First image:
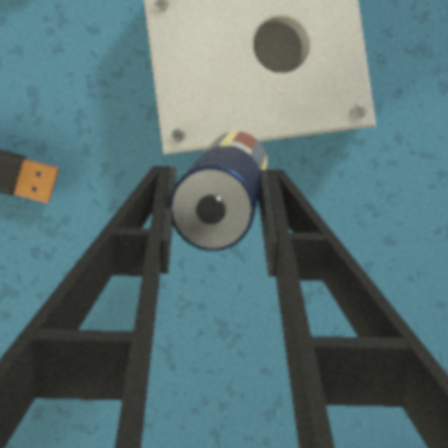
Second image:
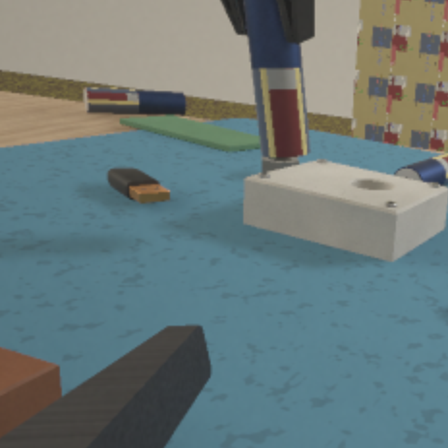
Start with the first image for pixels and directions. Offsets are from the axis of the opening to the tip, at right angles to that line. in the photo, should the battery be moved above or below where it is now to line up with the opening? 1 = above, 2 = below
1

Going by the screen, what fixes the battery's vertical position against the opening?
Bring it higher

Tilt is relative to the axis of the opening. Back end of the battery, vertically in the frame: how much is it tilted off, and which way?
3°, down

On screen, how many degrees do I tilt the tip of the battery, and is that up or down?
3°, down

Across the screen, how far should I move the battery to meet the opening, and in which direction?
16 mm to the right

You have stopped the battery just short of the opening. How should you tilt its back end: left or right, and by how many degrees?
Right, 8°
